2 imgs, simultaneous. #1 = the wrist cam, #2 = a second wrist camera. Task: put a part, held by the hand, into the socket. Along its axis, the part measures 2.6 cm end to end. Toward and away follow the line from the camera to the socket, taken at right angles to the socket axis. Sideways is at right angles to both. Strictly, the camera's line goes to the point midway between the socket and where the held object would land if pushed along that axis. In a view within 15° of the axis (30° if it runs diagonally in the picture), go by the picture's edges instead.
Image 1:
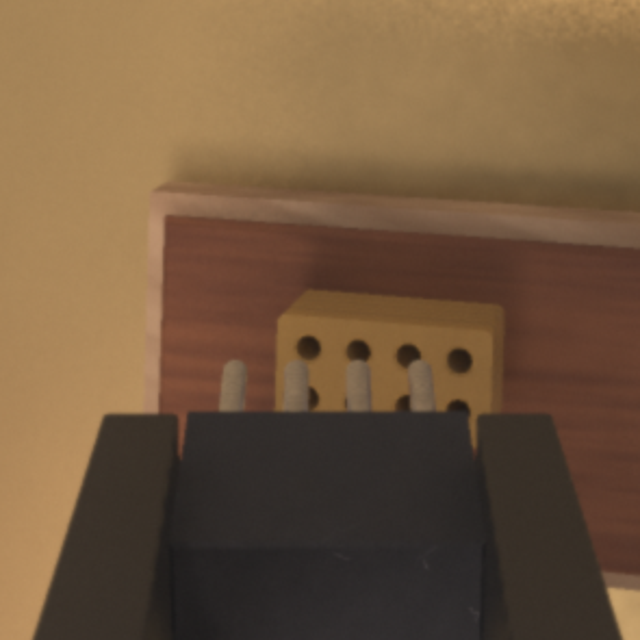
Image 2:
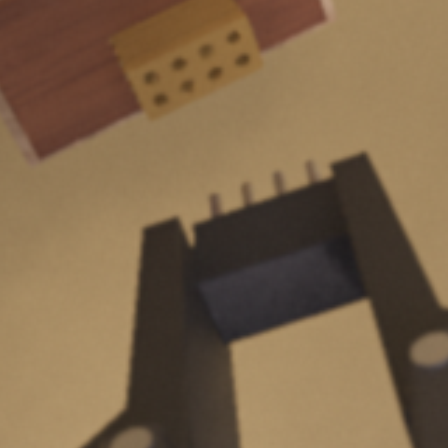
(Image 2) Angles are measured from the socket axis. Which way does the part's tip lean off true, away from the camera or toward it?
Away
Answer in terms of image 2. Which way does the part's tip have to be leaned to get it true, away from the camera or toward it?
Toward
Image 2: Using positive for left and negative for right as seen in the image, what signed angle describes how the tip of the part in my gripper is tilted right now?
-10°
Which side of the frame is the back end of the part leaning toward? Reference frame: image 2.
Left
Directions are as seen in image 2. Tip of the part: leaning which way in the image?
Right
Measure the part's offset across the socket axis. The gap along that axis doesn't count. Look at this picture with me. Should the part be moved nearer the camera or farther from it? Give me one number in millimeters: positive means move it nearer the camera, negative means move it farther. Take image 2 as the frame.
+6.0 mm
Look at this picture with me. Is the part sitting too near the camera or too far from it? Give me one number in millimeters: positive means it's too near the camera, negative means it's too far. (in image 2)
-6.0 mm
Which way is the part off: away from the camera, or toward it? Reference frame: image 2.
away
